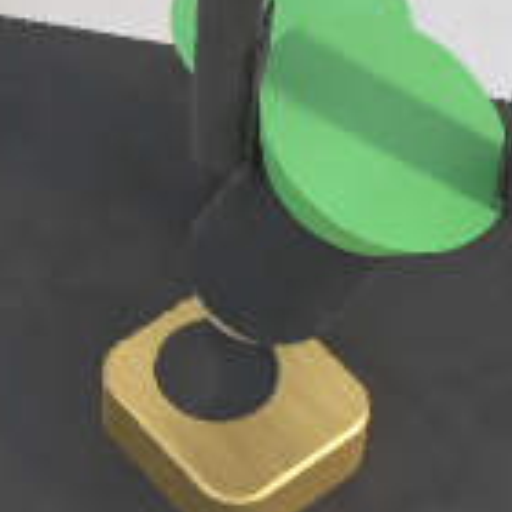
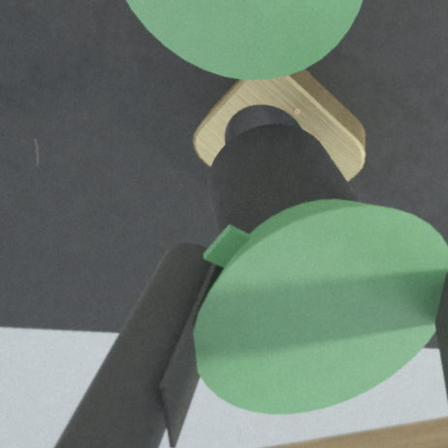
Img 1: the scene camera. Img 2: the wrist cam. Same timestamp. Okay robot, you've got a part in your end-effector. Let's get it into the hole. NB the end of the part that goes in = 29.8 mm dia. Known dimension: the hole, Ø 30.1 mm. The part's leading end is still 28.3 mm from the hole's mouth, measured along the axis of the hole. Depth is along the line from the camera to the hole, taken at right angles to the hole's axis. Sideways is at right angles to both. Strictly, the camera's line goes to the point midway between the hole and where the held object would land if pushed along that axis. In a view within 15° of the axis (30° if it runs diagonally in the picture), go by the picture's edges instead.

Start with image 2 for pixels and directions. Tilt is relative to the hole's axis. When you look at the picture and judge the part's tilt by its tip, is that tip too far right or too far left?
The tip is too far left.
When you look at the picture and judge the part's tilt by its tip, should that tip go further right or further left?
The tip should go further right.
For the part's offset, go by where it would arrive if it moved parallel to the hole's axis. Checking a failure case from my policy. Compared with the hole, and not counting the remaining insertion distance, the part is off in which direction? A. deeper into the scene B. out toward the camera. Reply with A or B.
B
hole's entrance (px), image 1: (216, 369)
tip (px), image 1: (248, 288)
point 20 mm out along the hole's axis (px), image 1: (220, 320)
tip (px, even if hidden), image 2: (266, 168)
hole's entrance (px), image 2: (265, 142)
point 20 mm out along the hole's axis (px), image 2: (255, 167)
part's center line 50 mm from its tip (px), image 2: (310, 264)
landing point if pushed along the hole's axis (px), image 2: (279, 133)
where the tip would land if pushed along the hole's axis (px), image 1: (241, 357)
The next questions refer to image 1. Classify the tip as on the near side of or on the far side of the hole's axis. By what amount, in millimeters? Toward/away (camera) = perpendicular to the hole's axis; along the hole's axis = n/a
far side, 4 mm
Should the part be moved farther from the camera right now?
No
